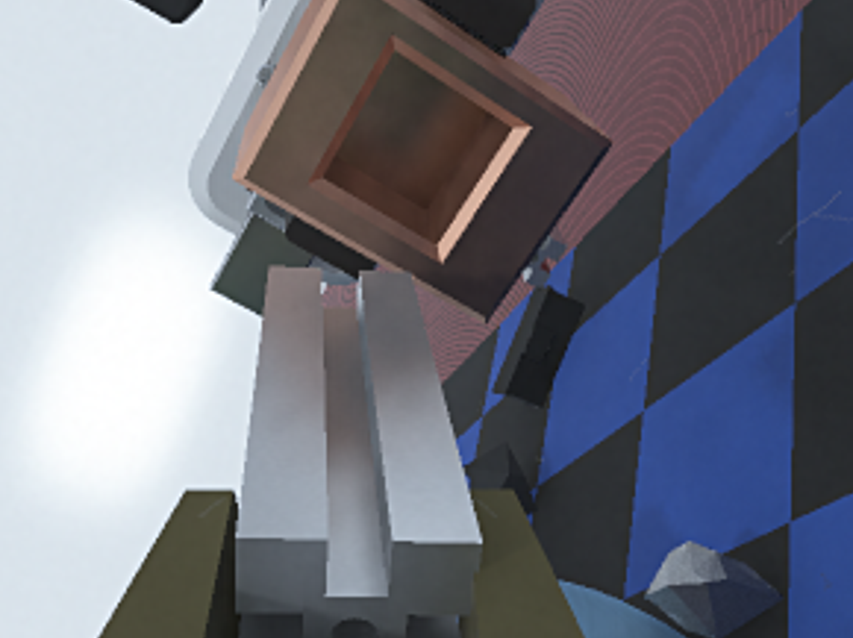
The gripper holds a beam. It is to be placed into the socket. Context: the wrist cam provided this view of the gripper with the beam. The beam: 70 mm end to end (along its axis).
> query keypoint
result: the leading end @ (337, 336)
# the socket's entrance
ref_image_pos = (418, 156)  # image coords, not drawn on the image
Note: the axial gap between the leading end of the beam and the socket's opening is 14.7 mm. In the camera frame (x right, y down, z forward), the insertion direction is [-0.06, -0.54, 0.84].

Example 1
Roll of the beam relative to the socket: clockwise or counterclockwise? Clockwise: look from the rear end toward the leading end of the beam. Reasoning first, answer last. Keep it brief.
Across its leading end, its midline runs from (268, 333) to (405, 338)
Matched to the socket, that would run from (276, 303) to (395, 367)
So it's rolled about 28° counterclockwise
Answer: counterclockwise

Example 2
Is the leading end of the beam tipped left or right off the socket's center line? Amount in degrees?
left, 1°

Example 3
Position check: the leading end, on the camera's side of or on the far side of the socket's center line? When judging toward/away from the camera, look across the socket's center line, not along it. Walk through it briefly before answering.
Leading end at (337, 336), socket at (418, 156)
Gap along the axis ≈ 14.7 mm
Pushed straight in, it lands at (335, 298)
Its miss has a component of 127.1 px away from the camera
Scale that way ≈ 6.43 px/mm
Offset = 127.1 / 6.43 = 19.8 mm
Answer: far side

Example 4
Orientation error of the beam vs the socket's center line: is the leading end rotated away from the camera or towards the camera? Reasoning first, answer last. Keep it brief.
If it were straight, the beam would be seen about 24° from end-on
It's seen about 21° from end-on
Its rear end leans 24 - 21 = 3° towards the camera, so its leading end points away from the camera
Answer: away

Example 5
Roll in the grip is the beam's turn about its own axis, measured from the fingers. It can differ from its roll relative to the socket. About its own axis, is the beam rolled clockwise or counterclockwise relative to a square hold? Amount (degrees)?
clockwise, 4°

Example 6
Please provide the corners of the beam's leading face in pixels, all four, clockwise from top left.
(269, 266), (410, 272), (400, 400), (267, 396)

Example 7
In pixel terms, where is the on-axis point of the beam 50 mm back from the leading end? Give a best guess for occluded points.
(347, 514)

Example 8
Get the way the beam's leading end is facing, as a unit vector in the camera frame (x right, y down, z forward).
[-0.07, -0.50, 0.86]

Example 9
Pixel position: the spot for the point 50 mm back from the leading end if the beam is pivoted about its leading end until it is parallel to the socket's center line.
(345, 531)

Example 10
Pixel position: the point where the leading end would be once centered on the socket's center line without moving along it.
(427, 183)
